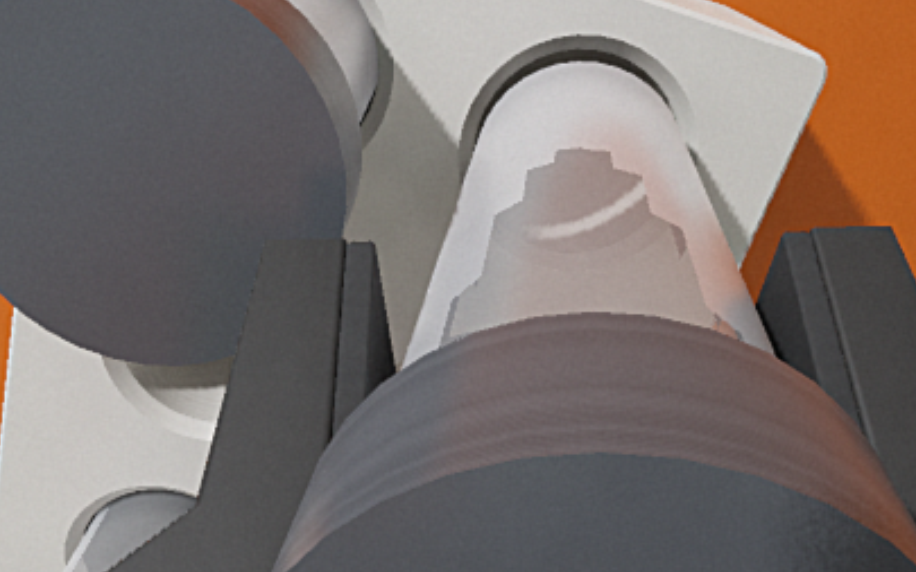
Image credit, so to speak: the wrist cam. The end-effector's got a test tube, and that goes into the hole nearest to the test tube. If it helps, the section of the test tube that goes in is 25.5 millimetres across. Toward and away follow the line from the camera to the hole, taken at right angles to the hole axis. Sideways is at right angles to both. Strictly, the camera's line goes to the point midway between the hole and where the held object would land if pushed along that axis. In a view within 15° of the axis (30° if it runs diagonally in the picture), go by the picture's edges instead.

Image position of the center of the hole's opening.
(578, 159)
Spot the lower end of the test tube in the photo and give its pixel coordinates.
(578, 166)
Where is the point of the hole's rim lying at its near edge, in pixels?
(541, 60)
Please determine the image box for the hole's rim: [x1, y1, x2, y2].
[474, 52, 682, 257]
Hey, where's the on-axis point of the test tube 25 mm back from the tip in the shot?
(580, 234)
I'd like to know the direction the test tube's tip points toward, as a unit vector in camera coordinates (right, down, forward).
[0.08, -0.44, 0.89]
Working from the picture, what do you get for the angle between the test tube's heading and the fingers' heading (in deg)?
31
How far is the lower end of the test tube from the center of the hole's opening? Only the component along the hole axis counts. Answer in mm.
3.1 mm
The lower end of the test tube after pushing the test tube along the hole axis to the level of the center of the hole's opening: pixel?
(576, 159)
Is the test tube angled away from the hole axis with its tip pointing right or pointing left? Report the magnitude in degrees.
5° right
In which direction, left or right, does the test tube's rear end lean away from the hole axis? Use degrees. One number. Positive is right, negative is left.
-5
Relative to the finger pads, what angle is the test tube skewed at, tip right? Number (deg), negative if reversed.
5
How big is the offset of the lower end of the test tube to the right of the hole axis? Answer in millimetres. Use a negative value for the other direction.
-0.3
